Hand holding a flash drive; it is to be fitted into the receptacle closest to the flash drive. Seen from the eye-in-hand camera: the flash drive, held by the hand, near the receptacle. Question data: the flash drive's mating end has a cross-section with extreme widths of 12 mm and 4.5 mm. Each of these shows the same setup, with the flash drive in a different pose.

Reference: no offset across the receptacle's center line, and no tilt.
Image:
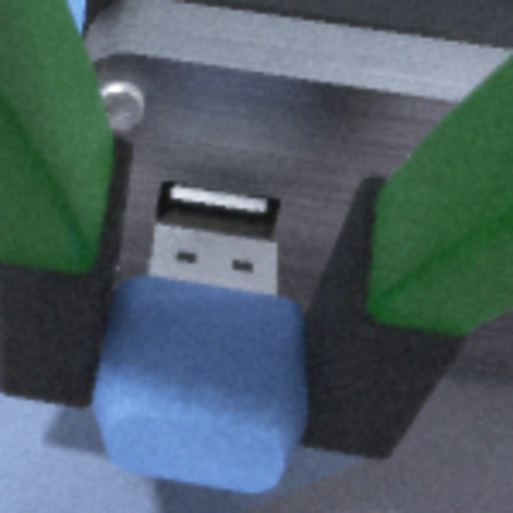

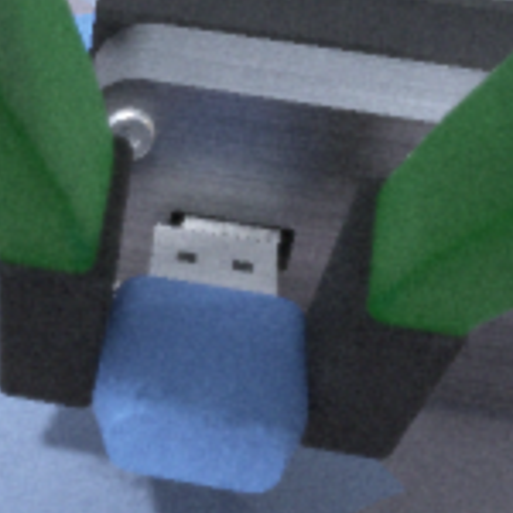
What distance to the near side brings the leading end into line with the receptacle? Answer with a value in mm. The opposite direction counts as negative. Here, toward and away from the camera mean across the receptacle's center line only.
-0.2
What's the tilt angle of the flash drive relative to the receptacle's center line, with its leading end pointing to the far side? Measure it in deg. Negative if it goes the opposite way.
-2
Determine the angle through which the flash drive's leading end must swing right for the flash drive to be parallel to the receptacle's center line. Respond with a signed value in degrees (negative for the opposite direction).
0
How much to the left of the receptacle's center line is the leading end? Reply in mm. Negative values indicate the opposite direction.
1.5
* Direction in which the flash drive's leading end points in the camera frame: [0.17, -0.57, 0.81]

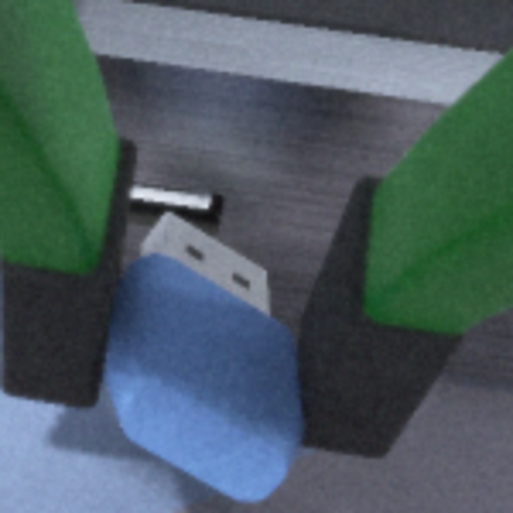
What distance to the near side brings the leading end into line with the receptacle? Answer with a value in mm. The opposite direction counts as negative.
0.9
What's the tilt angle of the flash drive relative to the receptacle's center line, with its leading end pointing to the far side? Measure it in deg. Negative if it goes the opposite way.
2
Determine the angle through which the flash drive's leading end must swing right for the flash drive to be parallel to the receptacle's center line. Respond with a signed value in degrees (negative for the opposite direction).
2
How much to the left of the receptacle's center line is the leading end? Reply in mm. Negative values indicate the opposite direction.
-4.8
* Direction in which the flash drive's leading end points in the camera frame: [0.12, -0.53, 0.84]

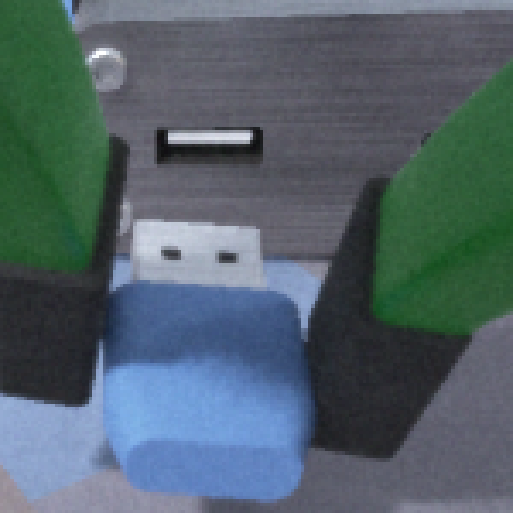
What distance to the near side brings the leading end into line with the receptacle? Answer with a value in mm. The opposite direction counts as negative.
-4.2
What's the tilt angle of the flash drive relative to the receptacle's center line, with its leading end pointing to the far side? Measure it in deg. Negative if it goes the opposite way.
-5
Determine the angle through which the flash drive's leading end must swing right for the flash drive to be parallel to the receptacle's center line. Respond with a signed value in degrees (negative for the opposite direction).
6
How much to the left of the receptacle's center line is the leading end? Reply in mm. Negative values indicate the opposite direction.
0.5
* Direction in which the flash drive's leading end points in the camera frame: [0.06, -0.64, 0.77]

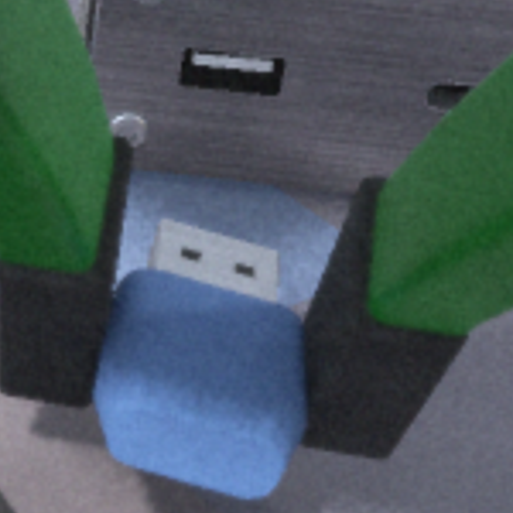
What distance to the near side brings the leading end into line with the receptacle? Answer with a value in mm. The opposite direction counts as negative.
0.6
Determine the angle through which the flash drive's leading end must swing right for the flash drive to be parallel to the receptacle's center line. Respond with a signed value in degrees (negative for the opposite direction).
-5
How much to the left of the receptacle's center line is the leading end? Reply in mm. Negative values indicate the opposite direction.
4.4
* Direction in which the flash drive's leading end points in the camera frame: [0.17, -0.57, 0.81]

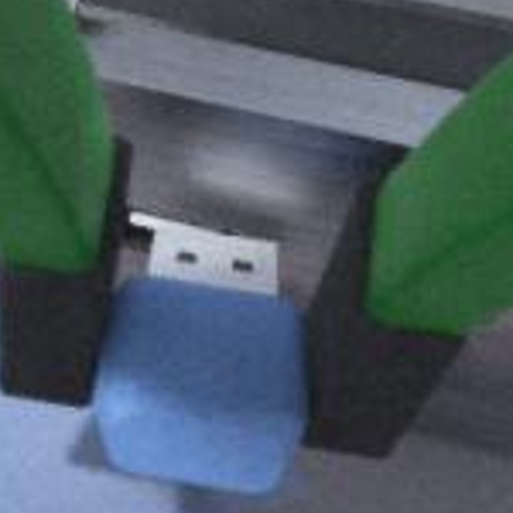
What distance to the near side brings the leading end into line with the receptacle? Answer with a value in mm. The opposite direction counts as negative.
-3.3
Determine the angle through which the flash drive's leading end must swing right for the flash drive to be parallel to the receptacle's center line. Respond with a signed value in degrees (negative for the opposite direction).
9
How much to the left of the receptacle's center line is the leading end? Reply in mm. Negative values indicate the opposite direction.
-4.3
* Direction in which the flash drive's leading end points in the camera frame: [0.17, -0.57, 0.81]

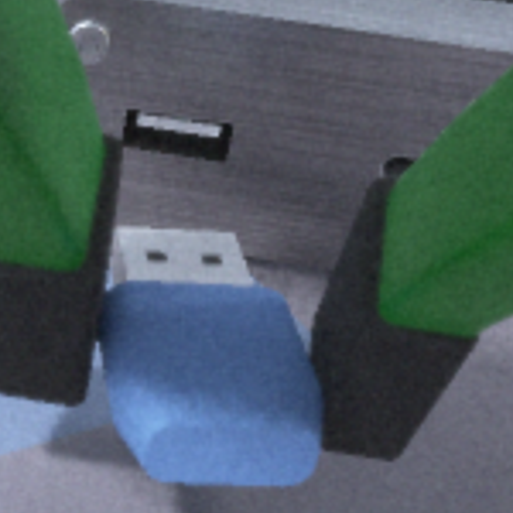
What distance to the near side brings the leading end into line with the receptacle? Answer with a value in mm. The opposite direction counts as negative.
-1.8
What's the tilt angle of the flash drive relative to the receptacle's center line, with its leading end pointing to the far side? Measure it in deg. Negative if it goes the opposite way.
0
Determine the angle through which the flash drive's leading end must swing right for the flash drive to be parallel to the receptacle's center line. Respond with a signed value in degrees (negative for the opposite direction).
12
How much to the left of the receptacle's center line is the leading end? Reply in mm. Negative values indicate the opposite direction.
-1.2
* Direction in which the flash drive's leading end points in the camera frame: [-0.05, -0.58, 0.81]

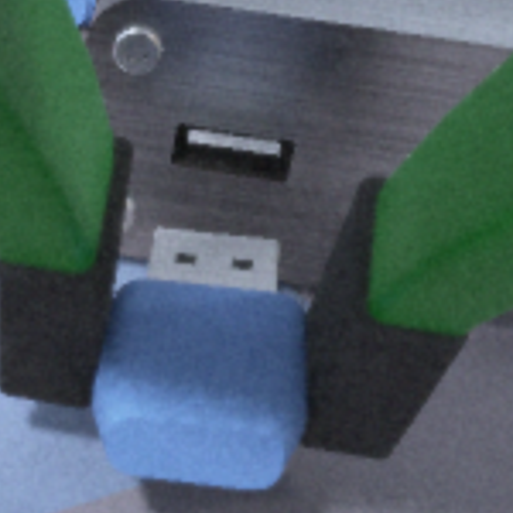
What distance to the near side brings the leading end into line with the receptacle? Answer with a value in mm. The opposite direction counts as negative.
3.7
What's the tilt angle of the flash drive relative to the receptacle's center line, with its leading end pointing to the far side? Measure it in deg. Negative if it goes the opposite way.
0
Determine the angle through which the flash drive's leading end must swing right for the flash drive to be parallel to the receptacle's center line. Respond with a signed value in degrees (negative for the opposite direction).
0
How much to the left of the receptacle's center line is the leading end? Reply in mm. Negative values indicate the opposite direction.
1.0
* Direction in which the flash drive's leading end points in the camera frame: [0.18, -0.56, 0.81]
